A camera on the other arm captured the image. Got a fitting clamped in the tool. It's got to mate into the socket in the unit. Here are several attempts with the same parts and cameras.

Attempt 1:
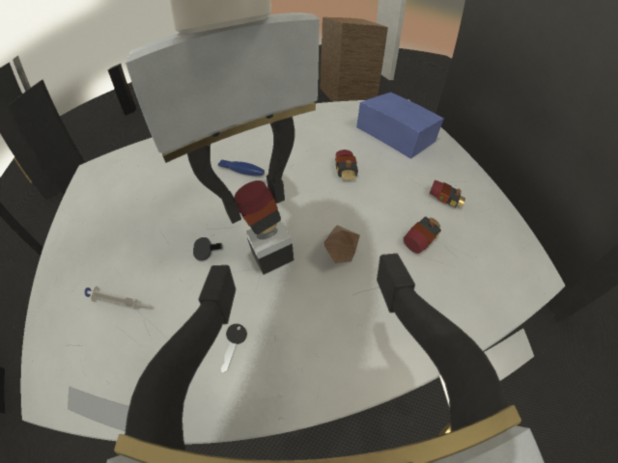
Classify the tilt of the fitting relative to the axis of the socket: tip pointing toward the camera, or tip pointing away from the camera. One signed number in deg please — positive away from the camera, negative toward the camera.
+3

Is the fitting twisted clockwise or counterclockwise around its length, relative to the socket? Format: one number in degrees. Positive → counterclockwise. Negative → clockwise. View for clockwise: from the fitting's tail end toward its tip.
+2

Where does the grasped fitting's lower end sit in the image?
(268, 227)

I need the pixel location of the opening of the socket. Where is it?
(267, 232)

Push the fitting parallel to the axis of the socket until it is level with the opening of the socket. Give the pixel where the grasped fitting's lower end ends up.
(269, 232)

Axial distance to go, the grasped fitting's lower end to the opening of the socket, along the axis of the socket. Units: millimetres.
7.4 mm

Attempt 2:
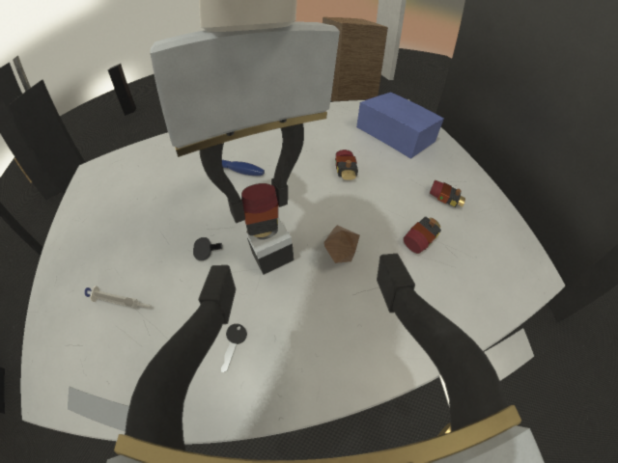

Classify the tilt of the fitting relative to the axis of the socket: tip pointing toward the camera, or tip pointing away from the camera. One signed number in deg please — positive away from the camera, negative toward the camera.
-1

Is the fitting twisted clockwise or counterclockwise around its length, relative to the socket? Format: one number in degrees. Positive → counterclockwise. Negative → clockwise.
-11

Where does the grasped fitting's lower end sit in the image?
(262, 232)

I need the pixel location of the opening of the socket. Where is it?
(267, 232)

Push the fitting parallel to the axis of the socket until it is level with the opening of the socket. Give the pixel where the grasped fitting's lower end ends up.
(263, 235)

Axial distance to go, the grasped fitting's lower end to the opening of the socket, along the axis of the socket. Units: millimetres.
3.4 mm

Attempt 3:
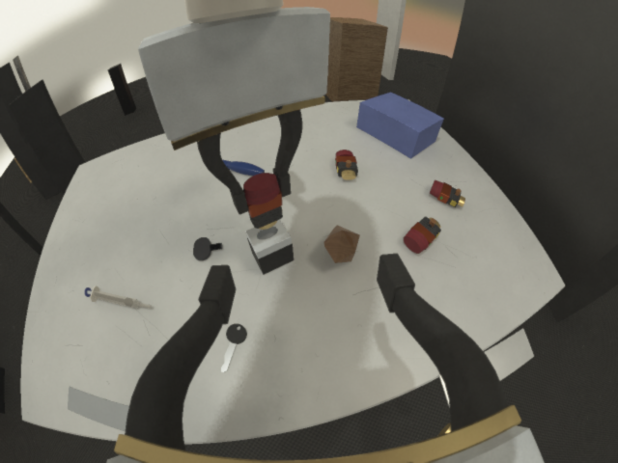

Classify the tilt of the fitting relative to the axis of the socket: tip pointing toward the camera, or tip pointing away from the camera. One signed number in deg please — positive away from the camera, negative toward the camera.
0

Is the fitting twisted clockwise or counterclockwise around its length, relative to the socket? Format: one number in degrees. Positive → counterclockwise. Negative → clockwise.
0

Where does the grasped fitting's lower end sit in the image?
(267, 224)

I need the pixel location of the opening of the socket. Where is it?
(267, 232)

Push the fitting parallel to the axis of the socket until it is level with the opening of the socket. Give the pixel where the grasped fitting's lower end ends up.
(269, 230)

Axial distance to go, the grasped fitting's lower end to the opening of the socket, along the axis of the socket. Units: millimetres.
10.3 mm

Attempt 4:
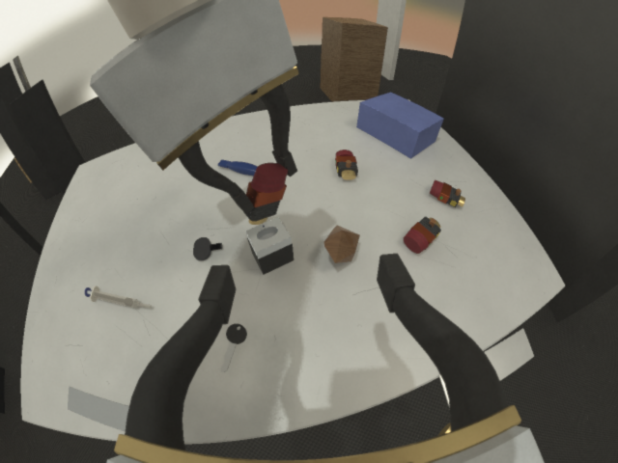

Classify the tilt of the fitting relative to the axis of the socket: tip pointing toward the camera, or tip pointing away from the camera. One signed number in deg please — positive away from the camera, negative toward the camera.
-5

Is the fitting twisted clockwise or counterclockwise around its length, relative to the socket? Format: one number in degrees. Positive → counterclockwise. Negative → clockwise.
+12

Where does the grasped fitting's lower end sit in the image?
(258, 220)

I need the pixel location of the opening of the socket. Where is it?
(267, 232)

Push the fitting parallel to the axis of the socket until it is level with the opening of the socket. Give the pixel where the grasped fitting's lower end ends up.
(261, 235)

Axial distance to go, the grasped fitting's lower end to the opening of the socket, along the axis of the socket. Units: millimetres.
22.9 mm

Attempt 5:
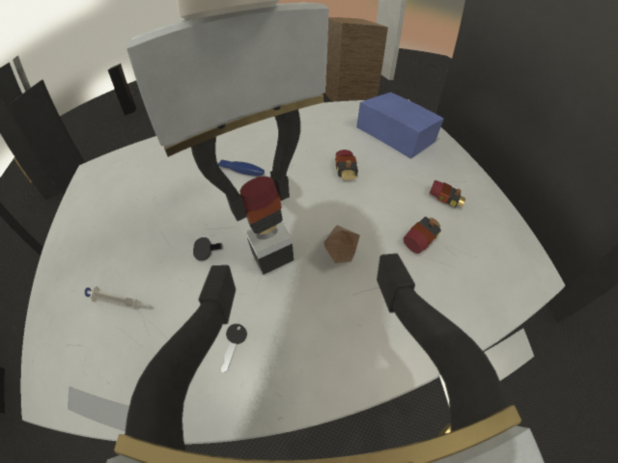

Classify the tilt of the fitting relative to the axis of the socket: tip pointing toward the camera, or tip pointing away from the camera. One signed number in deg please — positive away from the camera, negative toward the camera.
+1

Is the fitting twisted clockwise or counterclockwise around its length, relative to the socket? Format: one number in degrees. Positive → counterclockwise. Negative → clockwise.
+3

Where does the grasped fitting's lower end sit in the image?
(267, 228)

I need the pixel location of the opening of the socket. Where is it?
(267, 232)

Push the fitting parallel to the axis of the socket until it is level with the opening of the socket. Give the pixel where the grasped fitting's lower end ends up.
(269, 237)

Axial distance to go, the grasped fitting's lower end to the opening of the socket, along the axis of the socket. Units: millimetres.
13.6 mm

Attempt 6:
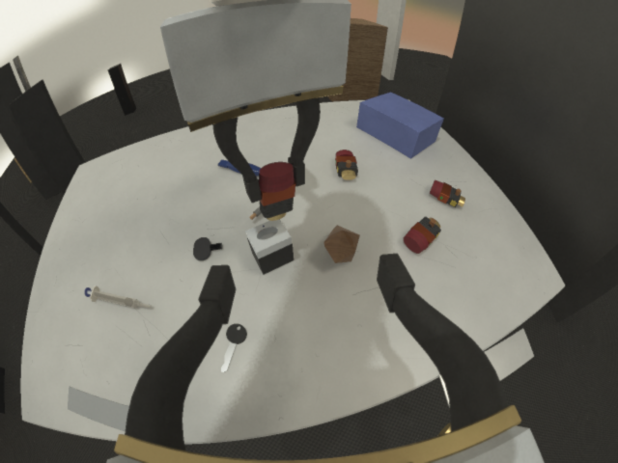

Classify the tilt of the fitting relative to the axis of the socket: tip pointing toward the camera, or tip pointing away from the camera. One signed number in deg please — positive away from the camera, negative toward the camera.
-2

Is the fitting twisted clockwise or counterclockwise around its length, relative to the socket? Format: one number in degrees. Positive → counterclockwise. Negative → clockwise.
-2

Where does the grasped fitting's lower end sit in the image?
(276, 215)

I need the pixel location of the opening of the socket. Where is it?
(267, 232)

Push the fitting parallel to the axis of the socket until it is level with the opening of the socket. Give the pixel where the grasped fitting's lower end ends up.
(278, 227)

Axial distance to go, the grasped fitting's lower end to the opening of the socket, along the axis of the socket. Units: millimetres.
17.2 mm
